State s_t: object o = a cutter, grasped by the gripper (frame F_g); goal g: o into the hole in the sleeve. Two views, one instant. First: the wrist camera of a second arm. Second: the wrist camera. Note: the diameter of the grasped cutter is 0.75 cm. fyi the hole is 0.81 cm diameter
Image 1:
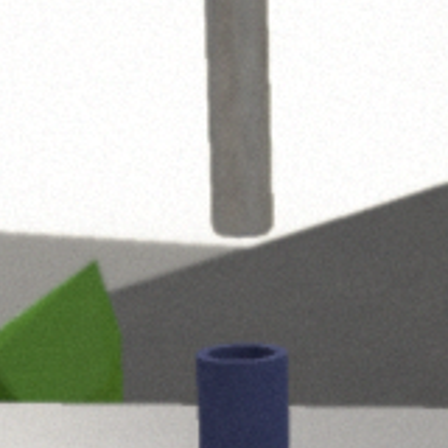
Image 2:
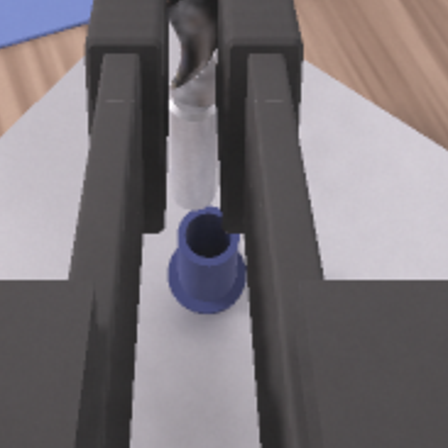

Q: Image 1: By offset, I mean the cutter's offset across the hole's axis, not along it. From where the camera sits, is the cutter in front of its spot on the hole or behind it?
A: behind

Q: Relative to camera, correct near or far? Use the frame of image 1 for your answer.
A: Near

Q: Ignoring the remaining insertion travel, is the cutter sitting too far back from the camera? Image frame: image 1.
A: Yes.

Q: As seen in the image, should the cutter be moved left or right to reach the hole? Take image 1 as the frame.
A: Left
